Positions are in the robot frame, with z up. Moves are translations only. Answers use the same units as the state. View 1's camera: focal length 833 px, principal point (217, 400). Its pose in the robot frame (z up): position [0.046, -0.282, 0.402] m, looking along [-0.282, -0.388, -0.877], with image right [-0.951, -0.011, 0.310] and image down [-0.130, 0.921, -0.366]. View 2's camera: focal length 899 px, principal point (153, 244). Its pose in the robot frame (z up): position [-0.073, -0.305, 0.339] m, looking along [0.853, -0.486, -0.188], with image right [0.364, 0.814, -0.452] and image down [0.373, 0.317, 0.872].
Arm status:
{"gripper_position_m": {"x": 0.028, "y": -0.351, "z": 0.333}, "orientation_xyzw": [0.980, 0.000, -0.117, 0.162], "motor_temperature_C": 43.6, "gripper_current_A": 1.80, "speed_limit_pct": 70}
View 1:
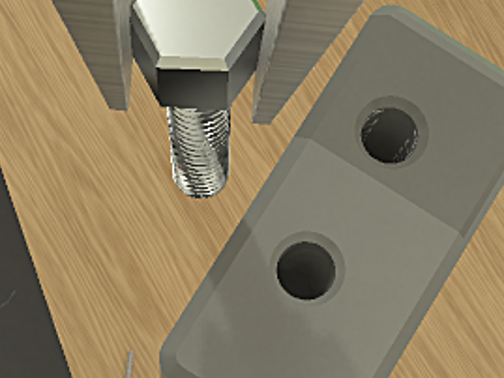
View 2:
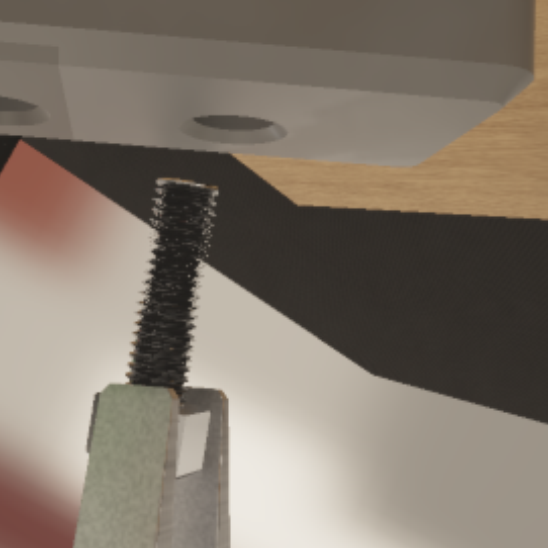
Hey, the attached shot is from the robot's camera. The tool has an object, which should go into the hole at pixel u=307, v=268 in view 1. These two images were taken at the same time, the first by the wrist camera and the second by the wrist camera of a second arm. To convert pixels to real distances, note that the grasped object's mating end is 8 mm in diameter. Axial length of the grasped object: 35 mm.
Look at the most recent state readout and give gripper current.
1.80 A
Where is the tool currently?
{"x": 0.028, "y": -0.351, "z": 0.333}
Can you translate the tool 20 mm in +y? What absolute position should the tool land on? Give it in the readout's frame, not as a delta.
{"x": 0.028, "y": -0.331, "z": 0.333}
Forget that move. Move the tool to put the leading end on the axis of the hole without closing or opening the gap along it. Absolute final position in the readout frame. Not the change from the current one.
{"x": 0.012, "y": -0.339, "z": 0.333}
